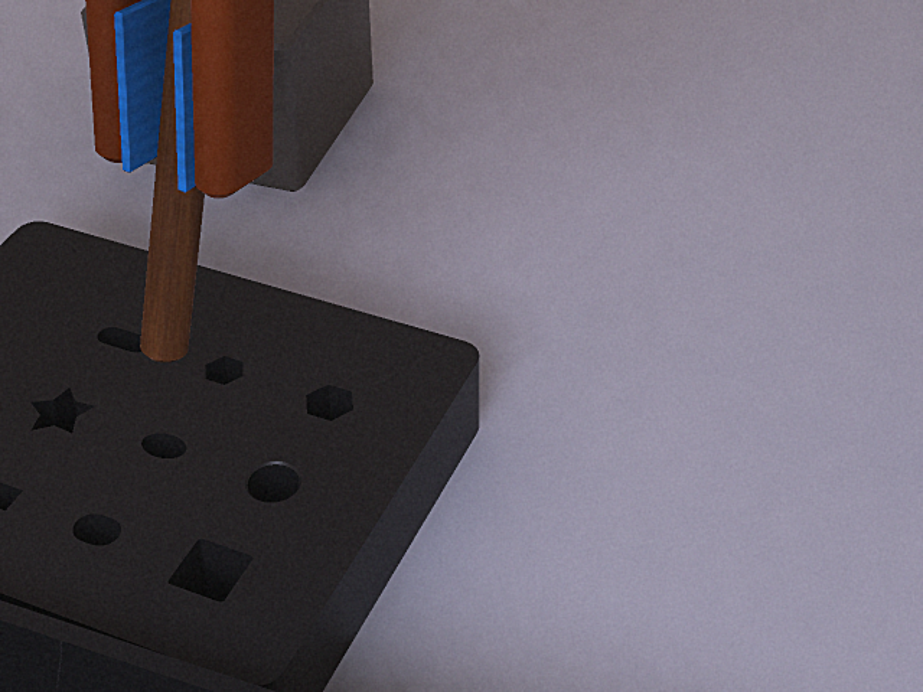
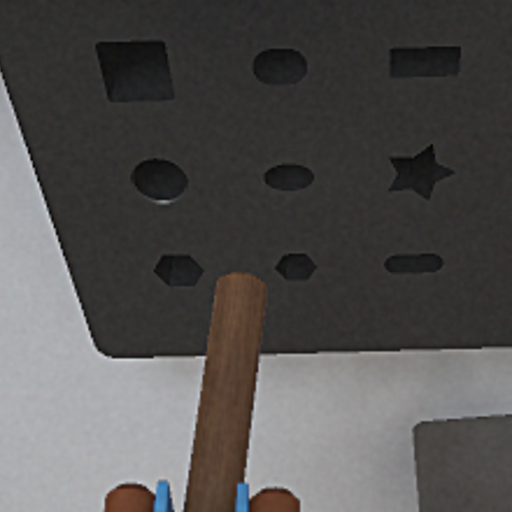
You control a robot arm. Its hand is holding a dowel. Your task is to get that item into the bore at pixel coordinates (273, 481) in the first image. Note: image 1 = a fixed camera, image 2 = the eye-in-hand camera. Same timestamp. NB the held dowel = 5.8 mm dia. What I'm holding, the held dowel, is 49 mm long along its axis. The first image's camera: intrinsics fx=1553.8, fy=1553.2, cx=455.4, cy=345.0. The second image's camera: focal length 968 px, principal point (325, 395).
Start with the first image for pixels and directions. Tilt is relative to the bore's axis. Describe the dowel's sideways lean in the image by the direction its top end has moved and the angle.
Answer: Right, 13°

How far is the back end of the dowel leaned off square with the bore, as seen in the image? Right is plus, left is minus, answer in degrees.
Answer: 13°

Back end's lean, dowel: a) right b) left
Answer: a

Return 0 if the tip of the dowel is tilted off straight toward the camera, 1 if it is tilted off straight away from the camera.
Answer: 0

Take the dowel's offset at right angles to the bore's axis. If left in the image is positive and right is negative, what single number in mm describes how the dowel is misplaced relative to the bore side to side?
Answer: +11.2 mm

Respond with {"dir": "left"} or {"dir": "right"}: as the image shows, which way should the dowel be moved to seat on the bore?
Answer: {"dir": "right"}

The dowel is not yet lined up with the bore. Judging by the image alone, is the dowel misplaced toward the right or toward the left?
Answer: Toward the left

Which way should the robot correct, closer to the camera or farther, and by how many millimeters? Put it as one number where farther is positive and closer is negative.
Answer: -4.9 mm

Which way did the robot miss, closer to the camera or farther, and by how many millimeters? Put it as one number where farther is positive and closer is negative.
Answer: +4.9 mm
